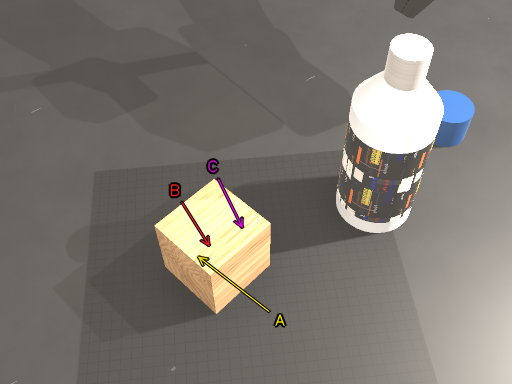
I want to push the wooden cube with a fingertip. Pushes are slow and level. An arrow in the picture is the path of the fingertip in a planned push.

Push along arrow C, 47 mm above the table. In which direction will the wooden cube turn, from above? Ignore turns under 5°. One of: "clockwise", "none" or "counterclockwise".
clockwise

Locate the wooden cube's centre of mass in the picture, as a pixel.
(215, 246)
